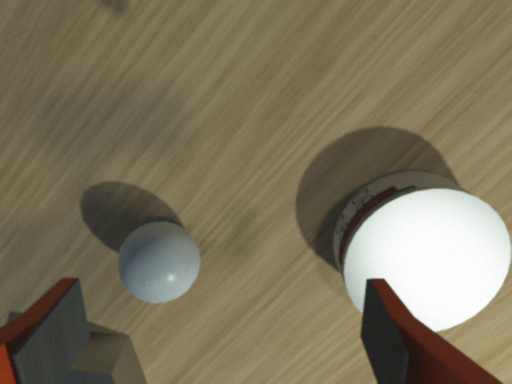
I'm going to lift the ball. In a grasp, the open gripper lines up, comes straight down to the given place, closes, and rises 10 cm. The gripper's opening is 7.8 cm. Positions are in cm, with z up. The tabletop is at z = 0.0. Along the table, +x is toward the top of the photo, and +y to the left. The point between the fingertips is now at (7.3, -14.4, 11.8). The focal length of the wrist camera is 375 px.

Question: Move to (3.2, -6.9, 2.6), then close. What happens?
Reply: A finger hits the ball on the way in.

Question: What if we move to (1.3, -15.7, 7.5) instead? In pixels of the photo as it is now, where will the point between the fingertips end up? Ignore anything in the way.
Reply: (265, 362)

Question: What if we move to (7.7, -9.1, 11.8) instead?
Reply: (33, 293)

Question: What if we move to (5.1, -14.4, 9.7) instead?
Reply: (230, 322)

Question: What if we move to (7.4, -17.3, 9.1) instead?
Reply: (314, 258)
